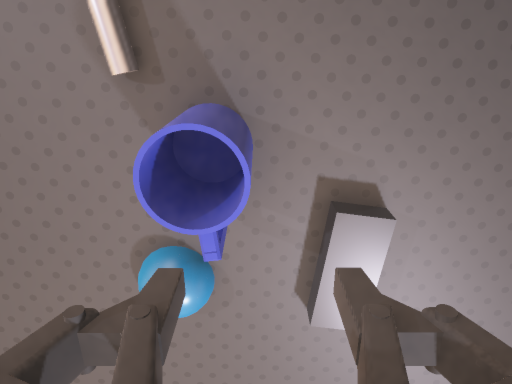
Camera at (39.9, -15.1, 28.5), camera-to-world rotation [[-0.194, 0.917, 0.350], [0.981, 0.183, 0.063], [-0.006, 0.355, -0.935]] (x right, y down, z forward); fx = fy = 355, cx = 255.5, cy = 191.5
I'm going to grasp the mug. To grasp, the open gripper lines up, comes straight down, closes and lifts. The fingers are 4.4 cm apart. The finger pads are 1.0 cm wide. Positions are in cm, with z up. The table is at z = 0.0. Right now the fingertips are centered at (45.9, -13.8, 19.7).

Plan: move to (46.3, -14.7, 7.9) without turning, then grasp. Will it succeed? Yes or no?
Yes

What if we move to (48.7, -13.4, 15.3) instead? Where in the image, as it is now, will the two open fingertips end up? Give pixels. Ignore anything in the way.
(204, 276) and (305, 276)

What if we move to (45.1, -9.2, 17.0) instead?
(327, 241) and (448, 240)

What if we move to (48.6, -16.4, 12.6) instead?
(153, 233) and (240, 233)

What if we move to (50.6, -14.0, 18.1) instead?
(172, 358) and (287, 358)

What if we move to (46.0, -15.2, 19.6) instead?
(139, 273) and (288, 273)

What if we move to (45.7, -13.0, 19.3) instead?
(214, 273) and (359, 273)
